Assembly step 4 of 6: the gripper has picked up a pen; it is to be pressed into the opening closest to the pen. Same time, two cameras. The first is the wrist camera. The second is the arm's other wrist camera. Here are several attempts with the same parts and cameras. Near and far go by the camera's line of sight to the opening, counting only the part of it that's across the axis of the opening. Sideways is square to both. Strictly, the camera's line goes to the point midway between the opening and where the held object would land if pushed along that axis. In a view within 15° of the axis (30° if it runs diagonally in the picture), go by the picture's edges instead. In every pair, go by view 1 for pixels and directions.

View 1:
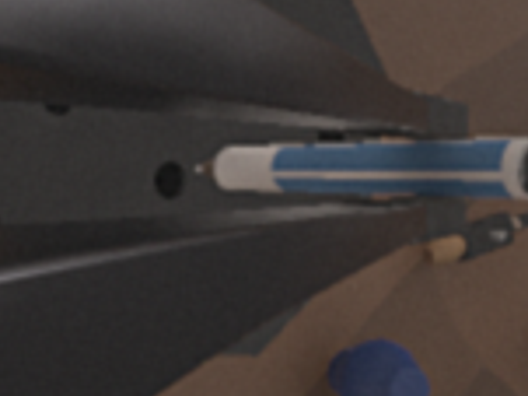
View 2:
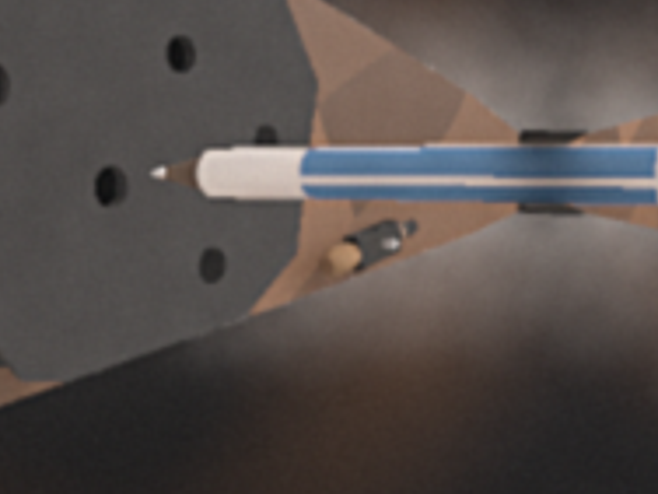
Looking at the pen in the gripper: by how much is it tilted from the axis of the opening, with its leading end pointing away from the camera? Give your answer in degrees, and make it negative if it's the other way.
-4
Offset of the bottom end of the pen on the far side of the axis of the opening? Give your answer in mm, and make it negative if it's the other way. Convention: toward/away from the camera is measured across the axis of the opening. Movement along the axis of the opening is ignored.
2.1
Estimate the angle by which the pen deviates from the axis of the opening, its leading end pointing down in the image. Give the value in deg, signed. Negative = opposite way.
1
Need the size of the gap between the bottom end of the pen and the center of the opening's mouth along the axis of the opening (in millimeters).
11.2 mm

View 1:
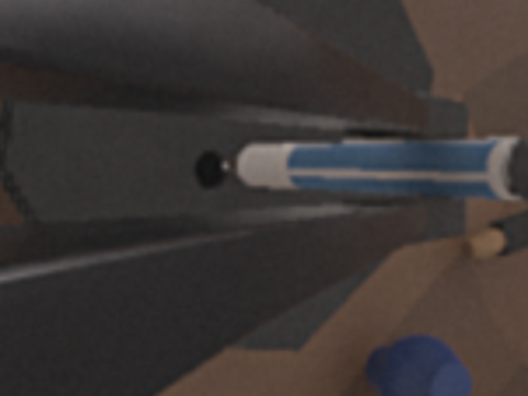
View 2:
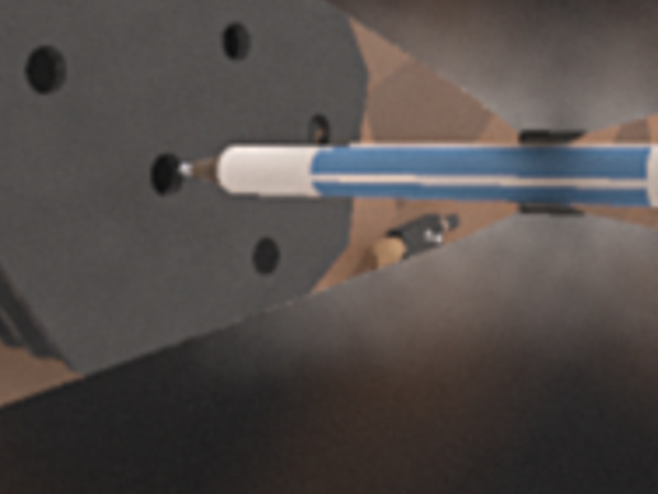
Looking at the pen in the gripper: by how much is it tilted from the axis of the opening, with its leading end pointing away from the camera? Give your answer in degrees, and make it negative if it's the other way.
0
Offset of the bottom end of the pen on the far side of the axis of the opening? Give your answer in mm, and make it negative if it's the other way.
3.6
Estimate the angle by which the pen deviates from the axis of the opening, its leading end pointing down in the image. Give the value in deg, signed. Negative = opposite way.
0
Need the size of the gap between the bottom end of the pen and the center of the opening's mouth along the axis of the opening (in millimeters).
0.2 mm

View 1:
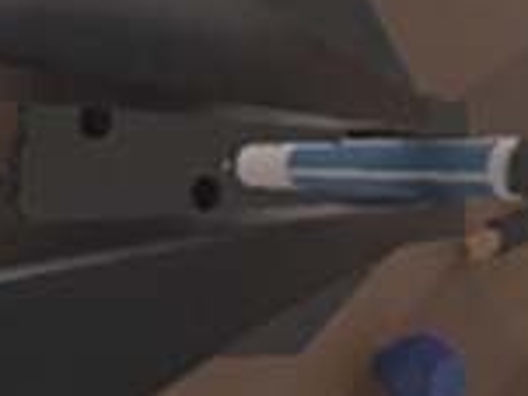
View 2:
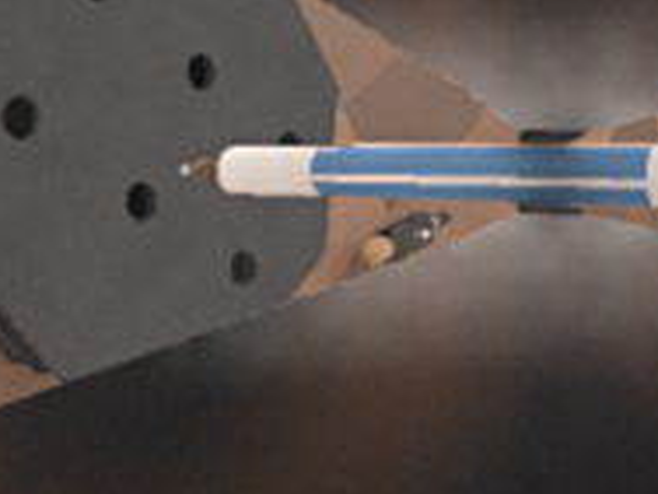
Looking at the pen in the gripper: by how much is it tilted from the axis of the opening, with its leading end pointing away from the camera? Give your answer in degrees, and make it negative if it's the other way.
-3
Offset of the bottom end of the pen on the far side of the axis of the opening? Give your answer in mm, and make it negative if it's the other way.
-1.0
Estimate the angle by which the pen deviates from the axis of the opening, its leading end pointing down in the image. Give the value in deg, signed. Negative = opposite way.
-2
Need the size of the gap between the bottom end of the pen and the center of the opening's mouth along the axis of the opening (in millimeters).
15.7 mm

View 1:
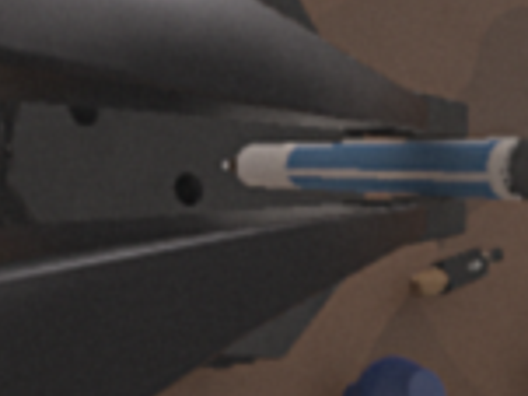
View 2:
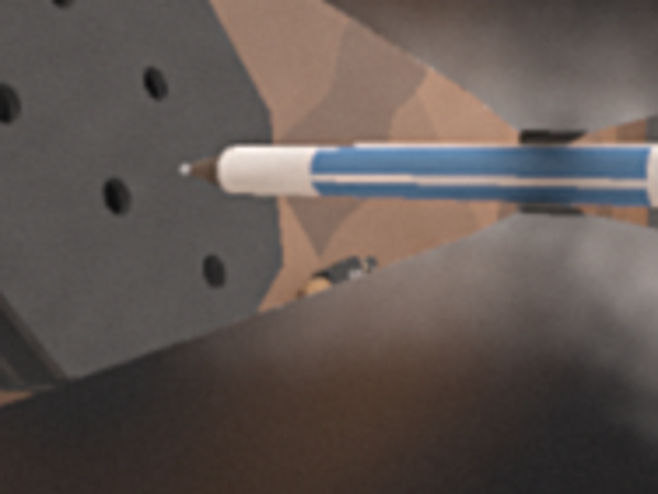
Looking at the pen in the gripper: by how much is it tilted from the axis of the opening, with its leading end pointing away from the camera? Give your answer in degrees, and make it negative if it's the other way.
14
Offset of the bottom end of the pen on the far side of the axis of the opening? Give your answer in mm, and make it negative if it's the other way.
-1.8
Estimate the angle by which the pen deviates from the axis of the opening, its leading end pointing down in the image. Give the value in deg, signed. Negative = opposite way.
-11
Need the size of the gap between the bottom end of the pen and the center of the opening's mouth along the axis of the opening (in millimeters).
21.4 mm
